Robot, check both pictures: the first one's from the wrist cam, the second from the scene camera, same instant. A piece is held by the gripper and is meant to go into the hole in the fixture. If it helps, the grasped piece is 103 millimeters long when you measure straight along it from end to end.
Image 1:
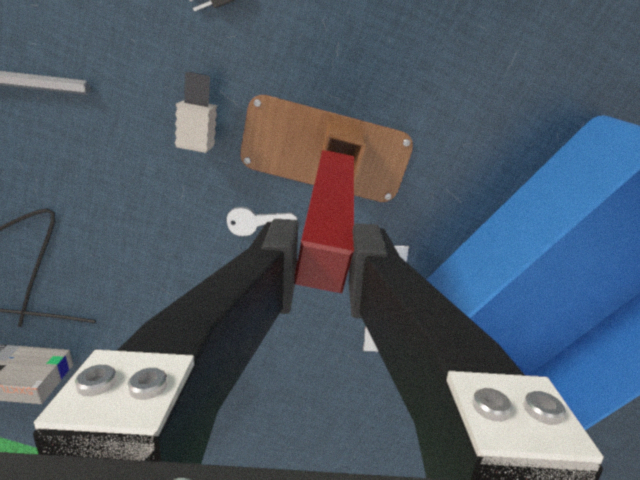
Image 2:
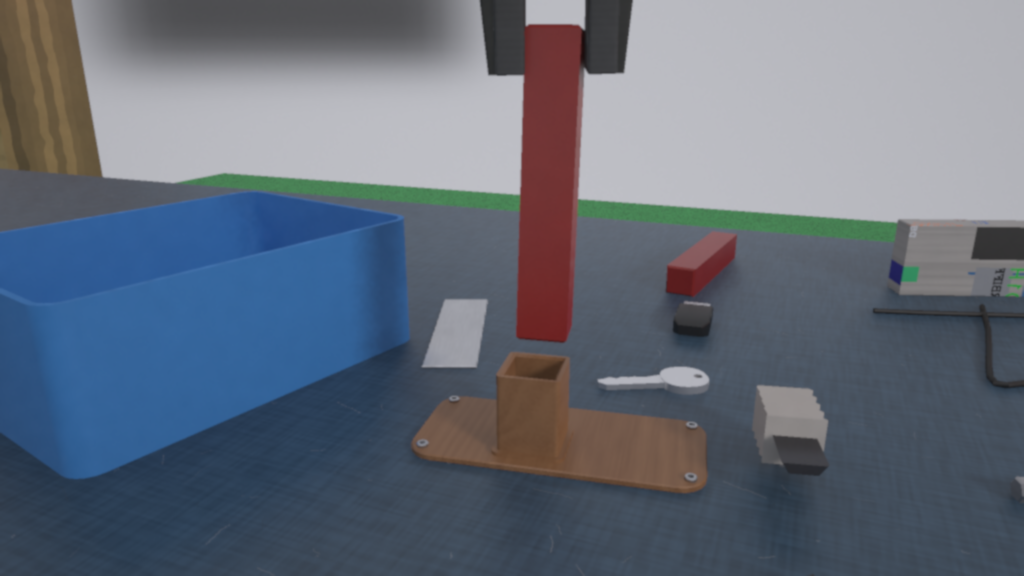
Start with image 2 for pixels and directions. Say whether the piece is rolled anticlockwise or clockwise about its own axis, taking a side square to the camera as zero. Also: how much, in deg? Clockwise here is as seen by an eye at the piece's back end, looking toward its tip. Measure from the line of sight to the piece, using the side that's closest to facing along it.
clockwise, 7°
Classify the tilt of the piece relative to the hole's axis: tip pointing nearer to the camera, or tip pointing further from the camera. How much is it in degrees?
nearer, 3°
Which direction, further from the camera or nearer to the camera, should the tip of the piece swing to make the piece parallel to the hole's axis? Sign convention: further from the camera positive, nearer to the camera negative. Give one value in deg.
3
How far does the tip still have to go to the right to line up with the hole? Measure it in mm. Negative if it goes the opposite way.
-3.6
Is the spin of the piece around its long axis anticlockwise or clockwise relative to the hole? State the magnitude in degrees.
anticlockwise, 3°
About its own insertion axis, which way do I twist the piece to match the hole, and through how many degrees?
Clockwise, through 3 degrees.
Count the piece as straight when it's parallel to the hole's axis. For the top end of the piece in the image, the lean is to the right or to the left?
right
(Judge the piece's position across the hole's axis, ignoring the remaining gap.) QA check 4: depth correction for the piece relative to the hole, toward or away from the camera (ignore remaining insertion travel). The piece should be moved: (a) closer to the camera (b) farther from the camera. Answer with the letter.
a
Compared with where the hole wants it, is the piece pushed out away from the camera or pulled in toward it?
Pushed out
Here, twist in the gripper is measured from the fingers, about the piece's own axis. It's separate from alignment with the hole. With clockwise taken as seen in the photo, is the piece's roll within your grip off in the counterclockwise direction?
No
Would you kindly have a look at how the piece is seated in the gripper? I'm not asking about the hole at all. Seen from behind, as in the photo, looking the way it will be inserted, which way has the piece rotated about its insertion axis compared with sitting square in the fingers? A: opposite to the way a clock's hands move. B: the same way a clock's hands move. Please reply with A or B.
B
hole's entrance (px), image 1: [341, 157]
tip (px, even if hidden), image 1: [334, 167]
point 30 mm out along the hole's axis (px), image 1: [341, 173]
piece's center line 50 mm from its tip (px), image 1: [330, 205]
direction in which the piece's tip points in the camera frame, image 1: [0.07, -0.48, 0.87]
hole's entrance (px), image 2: [533, 366]
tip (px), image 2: [544, 334]
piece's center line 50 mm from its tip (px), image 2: [550, 192]
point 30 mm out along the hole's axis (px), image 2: [534, 285]
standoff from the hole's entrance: 11.2 mm
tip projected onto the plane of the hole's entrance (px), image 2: [544, 363]
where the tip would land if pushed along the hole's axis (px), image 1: [335, 162]
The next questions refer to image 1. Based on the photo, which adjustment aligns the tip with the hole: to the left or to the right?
right
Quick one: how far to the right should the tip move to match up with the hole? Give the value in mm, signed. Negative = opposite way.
3.8
